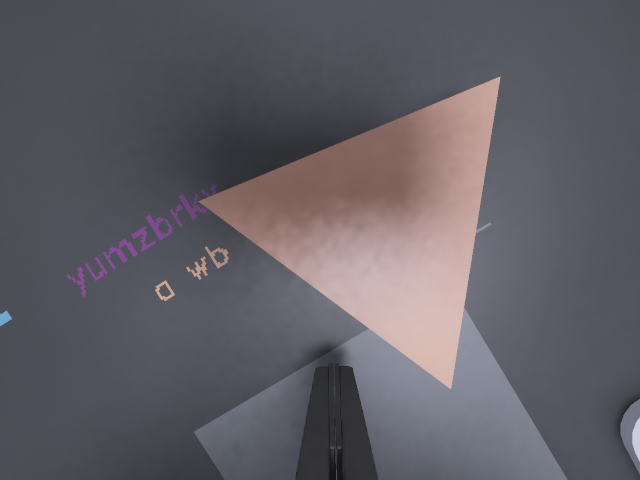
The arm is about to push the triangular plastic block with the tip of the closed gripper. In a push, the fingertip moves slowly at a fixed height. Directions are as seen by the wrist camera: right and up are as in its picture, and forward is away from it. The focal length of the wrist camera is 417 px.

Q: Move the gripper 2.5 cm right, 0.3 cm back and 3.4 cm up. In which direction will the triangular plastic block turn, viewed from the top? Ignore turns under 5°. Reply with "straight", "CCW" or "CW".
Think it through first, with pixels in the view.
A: The push goes from [334, 379] to [425, 258].
In the view, it goes mostly up.
The center of mass is at [375, 223].
The push's line passes right of the center of mass.
Pushing up, right of the center of mass, turns it counterclockwise.
Answer: CCW

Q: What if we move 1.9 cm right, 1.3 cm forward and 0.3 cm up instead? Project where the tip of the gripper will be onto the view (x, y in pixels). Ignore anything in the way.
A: [394, 356]

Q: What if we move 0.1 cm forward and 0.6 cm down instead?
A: [334, 399]
